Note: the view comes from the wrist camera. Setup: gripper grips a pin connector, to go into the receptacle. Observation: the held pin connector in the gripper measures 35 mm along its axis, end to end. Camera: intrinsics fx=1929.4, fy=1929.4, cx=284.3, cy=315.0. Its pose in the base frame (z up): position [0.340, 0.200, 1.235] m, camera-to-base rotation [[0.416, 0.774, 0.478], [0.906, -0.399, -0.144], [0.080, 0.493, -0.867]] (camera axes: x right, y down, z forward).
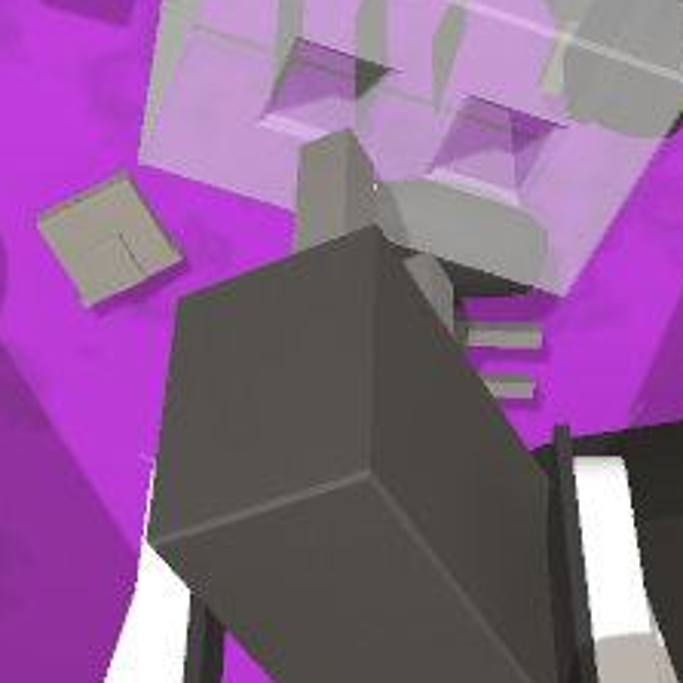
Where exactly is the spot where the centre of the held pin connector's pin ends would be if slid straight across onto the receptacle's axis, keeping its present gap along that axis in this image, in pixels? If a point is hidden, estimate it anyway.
(414, 153)
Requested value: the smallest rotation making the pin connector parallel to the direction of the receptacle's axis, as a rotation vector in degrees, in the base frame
[-2, -2, 0]
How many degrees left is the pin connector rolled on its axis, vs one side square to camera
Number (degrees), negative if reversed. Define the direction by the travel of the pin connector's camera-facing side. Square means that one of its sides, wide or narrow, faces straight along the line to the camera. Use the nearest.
28
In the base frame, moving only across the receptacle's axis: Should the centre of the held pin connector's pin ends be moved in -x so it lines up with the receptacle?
yes
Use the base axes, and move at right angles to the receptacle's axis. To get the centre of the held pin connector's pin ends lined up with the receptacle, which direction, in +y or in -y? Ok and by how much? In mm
+y, 4.0 mm
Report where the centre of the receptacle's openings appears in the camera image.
(413, 126)
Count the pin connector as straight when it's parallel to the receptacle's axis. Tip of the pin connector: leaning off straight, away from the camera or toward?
Toward
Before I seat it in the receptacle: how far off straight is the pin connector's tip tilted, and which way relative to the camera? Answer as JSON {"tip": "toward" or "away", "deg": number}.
{"tip": "toward", "deg": 3}
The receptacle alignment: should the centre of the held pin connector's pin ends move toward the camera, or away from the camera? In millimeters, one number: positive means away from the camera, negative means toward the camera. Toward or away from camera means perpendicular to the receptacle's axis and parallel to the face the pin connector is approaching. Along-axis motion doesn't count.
-5.3
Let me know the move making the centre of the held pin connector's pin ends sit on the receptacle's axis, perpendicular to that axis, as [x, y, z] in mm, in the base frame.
[-3.9, 4.0, 1.3]
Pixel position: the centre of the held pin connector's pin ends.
(378, 217)
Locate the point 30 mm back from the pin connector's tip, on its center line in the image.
(370, 571)
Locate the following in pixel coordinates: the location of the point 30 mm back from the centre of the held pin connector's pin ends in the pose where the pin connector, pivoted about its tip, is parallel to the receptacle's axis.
(380, 554)
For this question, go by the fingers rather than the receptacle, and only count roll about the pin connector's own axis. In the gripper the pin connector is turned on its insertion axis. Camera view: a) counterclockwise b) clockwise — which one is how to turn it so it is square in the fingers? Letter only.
b
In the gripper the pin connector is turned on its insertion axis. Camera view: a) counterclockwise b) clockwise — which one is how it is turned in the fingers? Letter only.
a
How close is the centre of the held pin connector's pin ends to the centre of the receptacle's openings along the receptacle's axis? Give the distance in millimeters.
3.0 mm
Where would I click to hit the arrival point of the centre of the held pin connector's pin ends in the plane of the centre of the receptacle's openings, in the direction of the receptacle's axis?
(378, 190)
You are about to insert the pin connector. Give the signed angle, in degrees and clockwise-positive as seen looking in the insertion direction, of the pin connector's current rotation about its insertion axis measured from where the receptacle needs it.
+41°
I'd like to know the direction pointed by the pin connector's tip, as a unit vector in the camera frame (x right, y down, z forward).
[0.05, -0.69, 0.72]
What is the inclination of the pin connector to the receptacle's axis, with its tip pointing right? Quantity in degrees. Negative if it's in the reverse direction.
1
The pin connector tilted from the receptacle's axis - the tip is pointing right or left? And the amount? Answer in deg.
right, 1 degree
